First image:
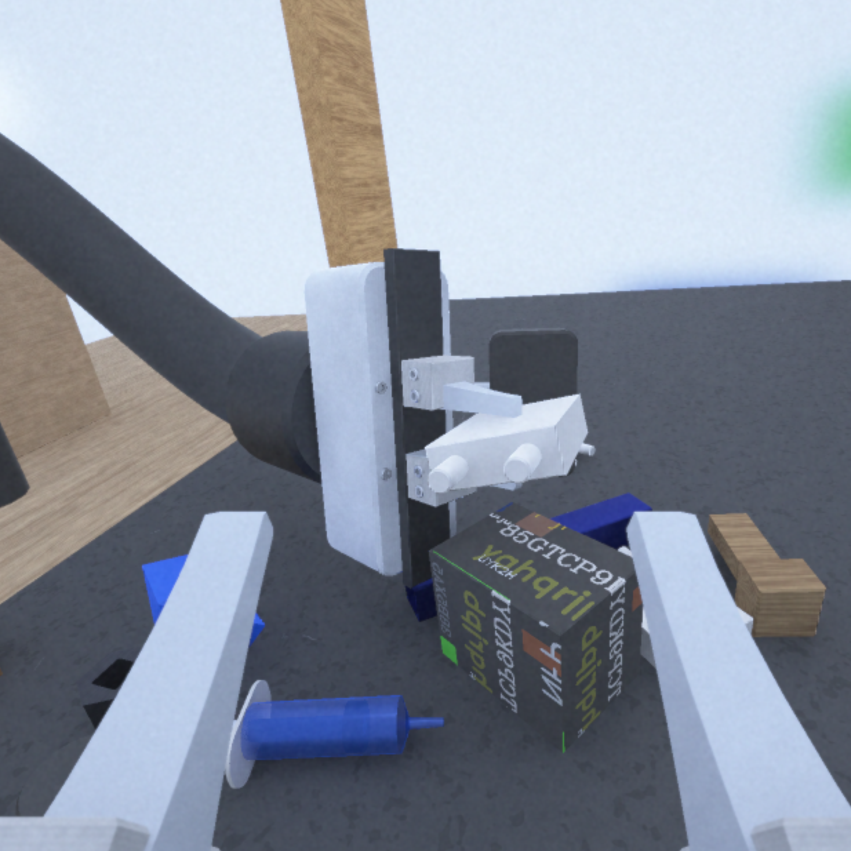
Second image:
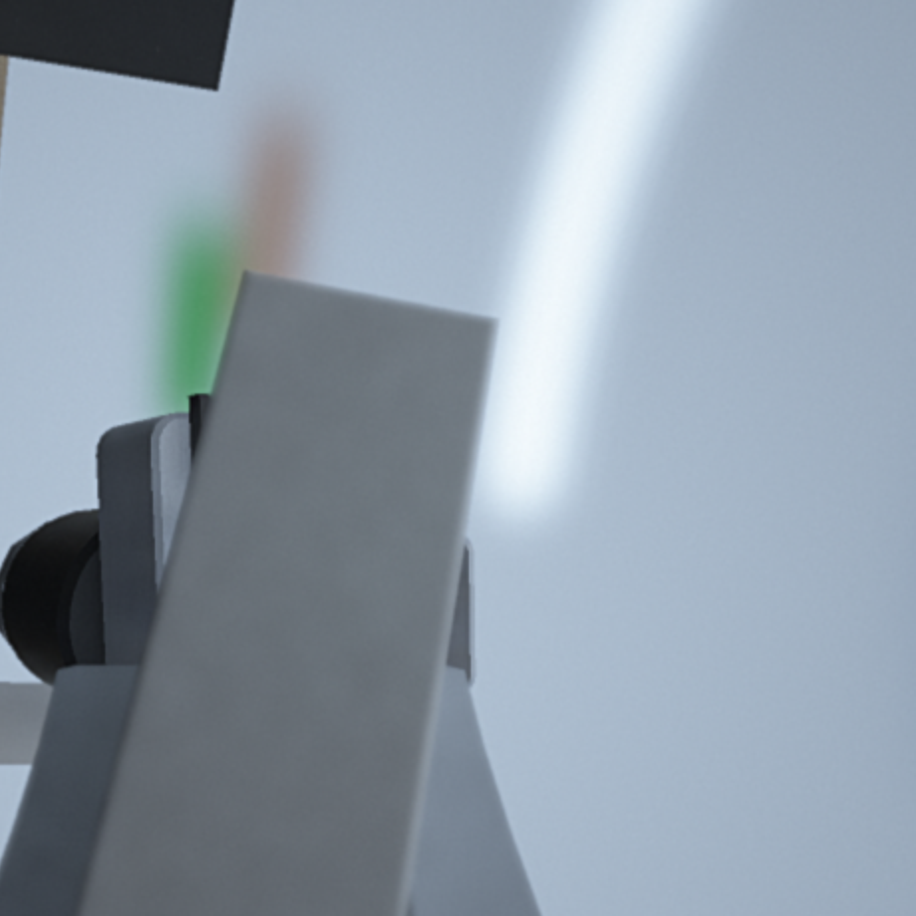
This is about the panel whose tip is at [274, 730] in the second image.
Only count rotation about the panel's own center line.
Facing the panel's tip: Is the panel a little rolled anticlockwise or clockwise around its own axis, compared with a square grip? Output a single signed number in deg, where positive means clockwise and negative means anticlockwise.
-13

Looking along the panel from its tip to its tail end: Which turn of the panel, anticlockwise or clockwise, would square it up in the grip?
Clockwise

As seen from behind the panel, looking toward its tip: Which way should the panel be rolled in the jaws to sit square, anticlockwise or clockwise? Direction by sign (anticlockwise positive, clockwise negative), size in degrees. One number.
13

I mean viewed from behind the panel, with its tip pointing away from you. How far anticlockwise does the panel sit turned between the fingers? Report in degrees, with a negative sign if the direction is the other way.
-13
